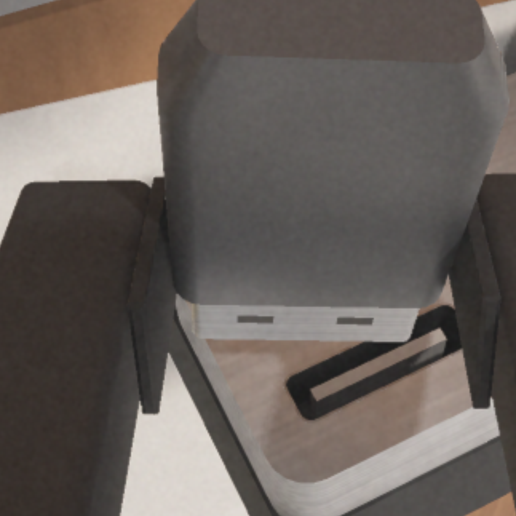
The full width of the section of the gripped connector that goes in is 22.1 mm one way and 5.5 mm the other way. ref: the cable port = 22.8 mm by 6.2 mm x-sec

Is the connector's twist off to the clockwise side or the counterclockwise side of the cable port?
clockwise
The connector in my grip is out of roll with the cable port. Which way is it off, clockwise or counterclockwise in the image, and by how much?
Clockwise, by 26°.
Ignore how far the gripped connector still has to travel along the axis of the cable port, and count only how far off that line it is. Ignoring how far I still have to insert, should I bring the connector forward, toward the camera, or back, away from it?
I should bring it back.
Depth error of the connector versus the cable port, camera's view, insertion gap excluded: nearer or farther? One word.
nearer
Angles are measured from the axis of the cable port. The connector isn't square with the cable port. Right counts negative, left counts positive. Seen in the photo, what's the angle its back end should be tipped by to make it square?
4°
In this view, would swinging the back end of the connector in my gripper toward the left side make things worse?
No
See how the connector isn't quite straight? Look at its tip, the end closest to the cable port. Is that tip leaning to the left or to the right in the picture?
Left
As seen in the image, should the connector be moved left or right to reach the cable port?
Right
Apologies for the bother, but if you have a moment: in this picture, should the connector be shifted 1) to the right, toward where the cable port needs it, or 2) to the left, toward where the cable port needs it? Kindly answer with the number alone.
1
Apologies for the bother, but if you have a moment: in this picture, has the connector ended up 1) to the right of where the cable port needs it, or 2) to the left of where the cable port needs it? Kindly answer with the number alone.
2
